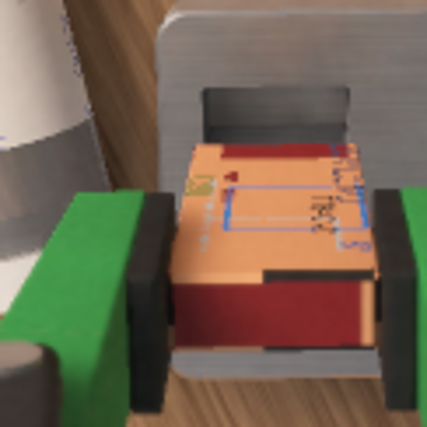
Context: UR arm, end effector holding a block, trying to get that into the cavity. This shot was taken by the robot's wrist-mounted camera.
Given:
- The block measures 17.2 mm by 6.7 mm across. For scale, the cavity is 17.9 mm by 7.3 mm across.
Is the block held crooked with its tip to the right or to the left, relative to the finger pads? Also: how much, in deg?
0 deg
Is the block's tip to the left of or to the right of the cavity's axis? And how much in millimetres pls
Right, 0.2 mm
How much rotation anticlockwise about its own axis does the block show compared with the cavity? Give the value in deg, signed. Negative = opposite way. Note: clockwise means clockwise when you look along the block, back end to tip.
0
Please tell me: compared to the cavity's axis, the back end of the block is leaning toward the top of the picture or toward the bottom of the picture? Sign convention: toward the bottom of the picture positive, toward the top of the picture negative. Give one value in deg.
2
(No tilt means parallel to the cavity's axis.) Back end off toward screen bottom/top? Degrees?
Toward screen bottom, 2°
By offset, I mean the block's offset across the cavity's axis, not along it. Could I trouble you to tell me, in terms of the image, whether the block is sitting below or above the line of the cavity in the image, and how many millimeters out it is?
Below, 1.5 mm
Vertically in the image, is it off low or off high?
Low
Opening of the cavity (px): (276,116)
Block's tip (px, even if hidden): (276,173)
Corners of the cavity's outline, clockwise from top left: (201,87), (350,85), (350,145), (203,147)
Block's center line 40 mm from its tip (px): (274,292)
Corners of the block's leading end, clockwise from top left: (199,148), (352,146), (352,198), (200,200)
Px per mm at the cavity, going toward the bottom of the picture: 8.2
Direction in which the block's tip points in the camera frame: [-0.01, -0.23, 0.97]
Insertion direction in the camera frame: [-0.01, -0.19, 0.98]
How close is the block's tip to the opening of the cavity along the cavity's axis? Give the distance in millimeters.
Can't tell exactly when looking along the axis: roughly 8 to 29 mm. A look from the side would help.
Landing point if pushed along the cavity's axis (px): (277,128)
